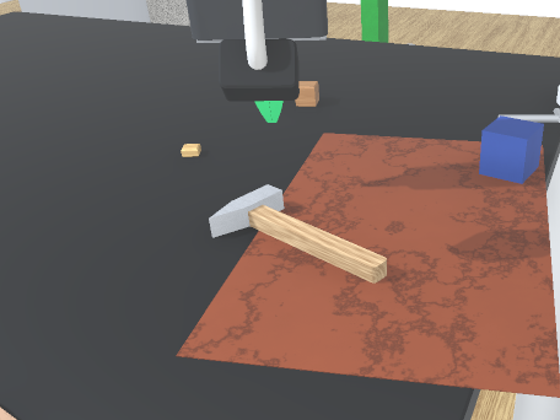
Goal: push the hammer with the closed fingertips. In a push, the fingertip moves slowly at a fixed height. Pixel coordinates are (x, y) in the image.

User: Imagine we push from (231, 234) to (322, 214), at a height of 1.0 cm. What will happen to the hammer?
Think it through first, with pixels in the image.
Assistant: In the image, it goes mostly right.
The center of mass is at (257, 212).
The push's line passes below the center of mass.
Pushing right, below the center of mass, turns it counterclockwise.
Answer: It slides, and turns counterclockwise by about 40° (seen from above).
